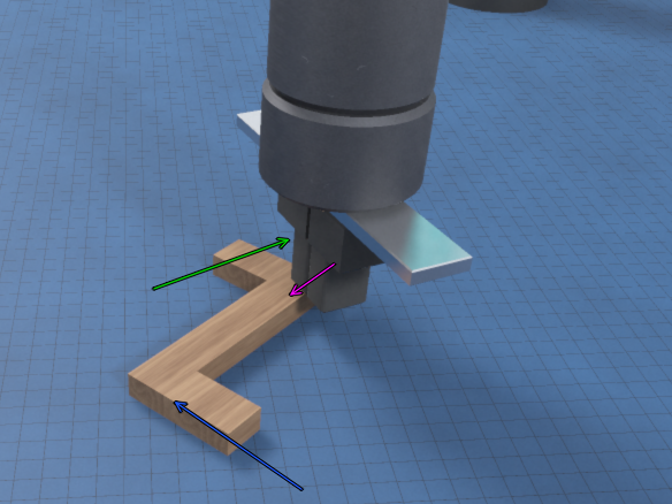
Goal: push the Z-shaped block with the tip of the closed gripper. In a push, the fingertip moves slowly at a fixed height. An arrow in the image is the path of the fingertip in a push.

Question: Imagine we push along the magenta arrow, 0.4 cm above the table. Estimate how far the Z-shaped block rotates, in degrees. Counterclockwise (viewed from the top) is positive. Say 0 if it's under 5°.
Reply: 0

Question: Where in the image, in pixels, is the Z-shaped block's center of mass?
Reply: [234, 333]

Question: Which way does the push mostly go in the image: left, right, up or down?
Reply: left

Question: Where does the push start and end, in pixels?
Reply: From [334, 264] to [291, 294]
